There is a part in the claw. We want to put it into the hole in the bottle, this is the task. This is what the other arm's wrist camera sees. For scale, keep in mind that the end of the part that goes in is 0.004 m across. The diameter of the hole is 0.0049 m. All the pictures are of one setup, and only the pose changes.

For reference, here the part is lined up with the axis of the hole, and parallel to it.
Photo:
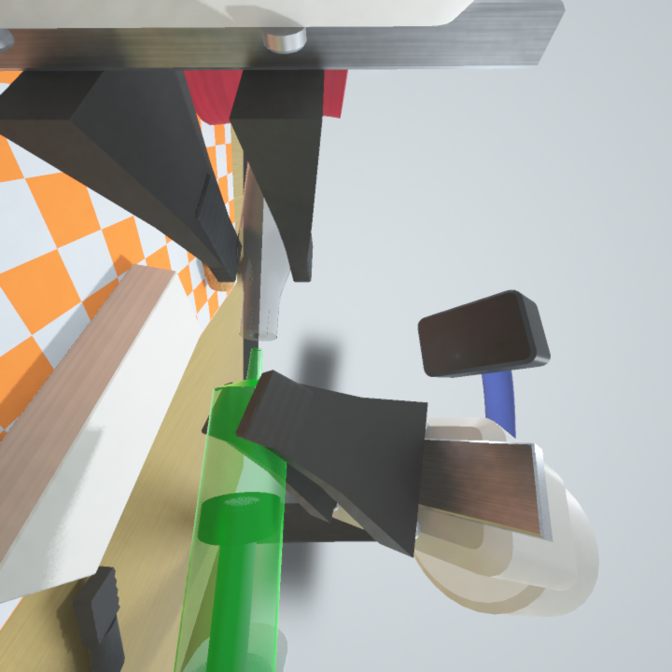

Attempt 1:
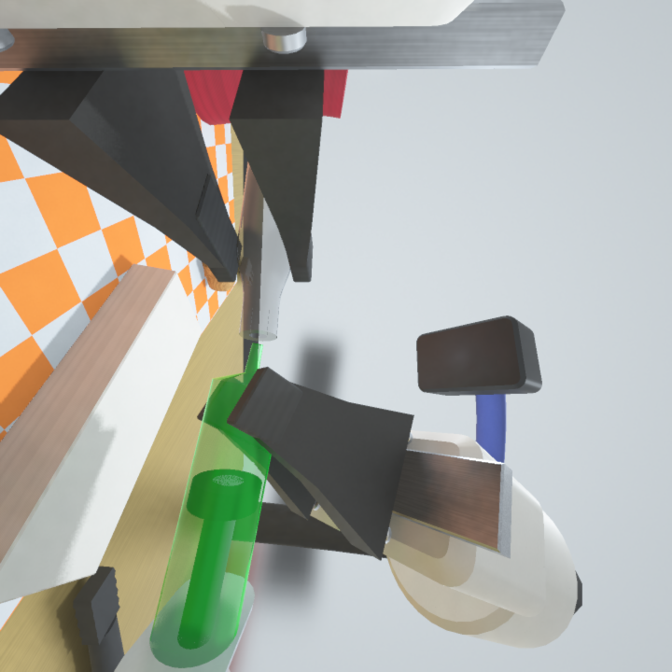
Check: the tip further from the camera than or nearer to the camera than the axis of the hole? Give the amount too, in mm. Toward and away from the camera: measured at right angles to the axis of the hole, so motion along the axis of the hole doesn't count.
3 mm further

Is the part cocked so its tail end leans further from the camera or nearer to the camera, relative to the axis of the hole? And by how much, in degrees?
9 degrees further

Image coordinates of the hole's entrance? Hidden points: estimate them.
[258, 336]

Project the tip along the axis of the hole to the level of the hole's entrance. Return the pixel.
[258, 338]

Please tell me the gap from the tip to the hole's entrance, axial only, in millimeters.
2

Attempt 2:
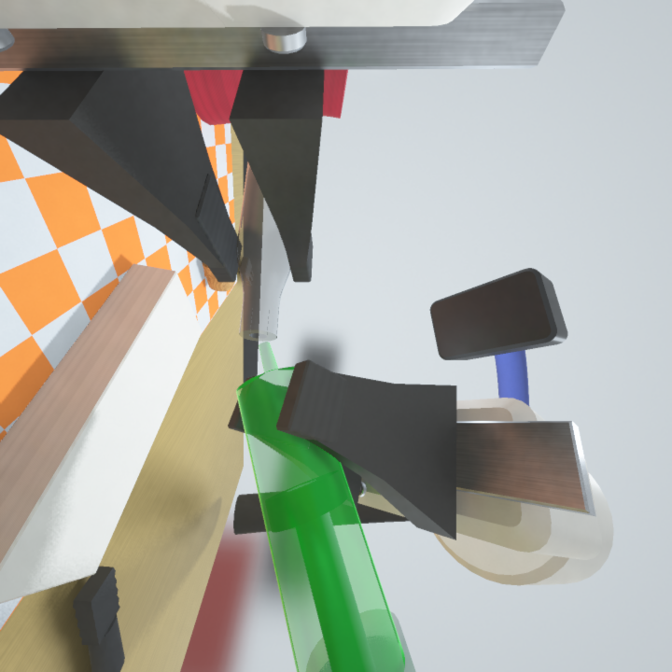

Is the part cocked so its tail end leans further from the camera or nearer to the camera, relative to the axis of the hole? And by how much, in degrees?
11 degrees nearer

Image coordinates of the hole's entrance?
[258, 336]

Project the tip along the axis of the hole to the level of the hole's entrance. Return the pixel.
[264, 336]

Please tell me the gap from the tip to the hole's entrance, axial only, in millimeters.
2

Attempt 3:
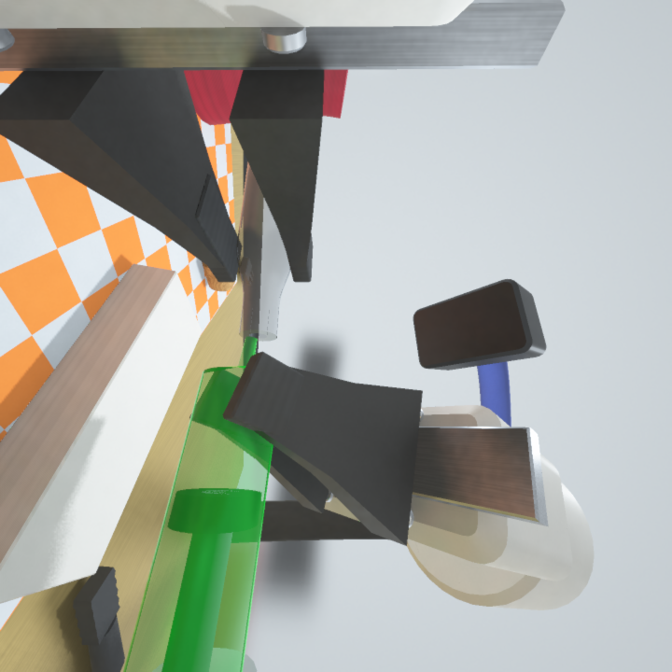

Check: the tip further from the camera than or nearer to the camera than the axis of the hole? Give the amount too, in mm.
1 mm nearer

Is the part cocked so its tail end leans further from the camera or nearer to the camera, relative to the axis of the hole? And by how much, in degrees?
6 degrees nearer

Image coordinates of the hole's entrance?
[258, 336]

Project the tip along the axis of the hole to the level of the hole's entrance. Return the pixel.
[251, 334]

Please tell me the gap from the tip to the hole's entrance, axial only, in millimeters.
1

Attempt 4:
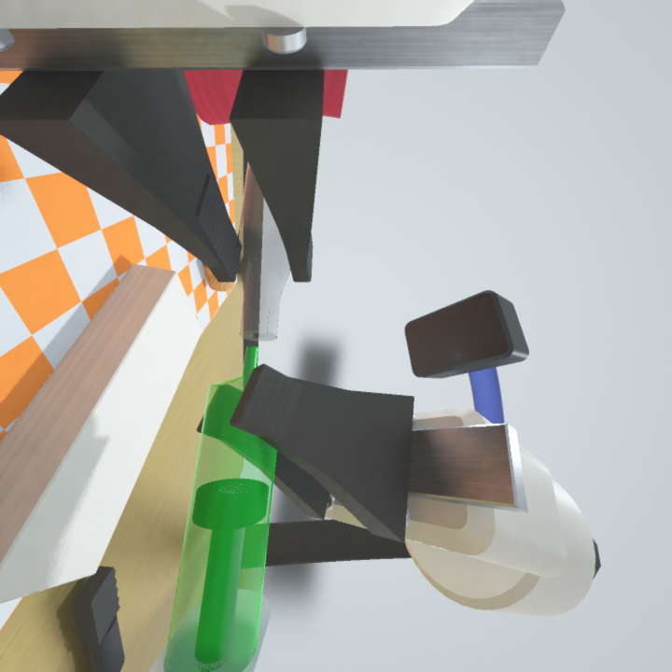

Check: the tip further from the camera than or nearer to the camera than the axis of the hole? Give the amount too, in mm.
3 mm further

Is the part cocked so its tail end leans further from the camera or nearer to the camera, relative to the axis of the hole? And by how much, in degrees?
6 degrees further

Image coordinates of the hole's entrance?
[258, 336]

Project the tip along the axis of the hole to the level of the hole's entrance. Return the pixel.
[253, 338]

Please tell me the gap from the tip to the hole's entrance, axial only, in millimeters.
3

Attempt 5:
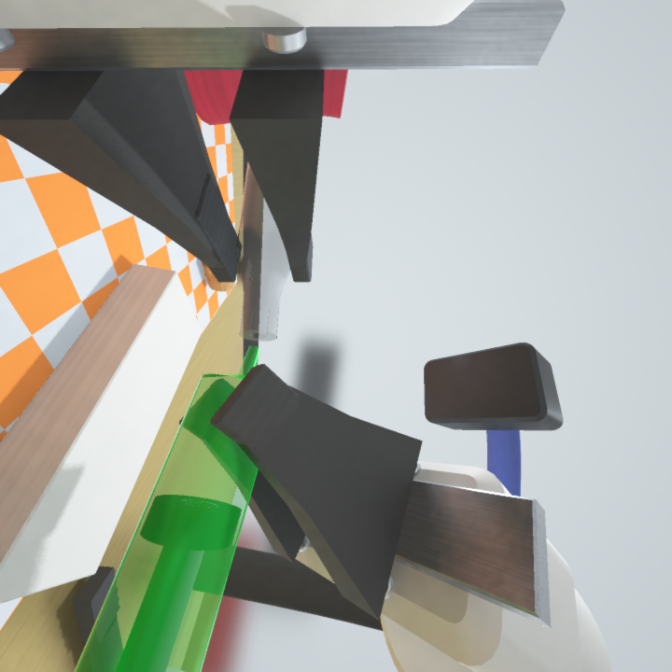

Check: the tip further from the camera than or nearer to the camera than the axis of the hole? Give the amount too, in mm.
1 mm nearer

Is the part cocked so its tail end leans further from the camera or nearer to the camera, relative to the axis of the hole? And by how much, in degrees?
6 degrees nearer

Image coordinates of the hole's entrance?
[258, 336]

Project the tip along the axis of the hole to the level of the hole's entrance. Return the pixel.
[256, 334]

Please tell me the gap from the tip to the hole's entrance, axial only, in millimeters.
4

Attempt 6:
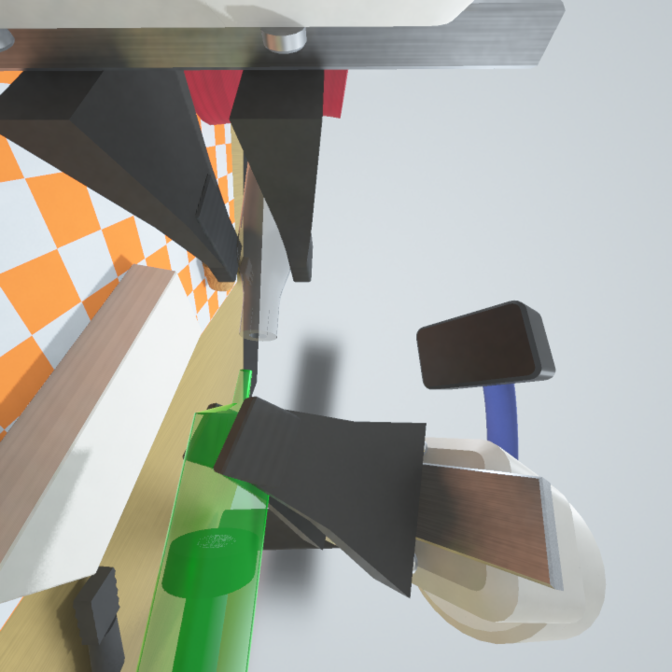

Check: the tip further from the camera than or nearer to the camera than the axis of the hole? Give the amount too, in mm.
2 mm nearer

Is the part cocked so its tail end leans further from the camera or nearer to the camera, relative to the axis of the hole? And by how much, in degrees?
2 degrees nearer

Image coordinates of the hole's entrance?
[258, 336]

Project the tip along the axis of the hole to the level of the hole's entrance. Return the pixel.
[249, 332]

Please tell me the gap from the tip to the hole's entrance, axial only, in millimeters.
11
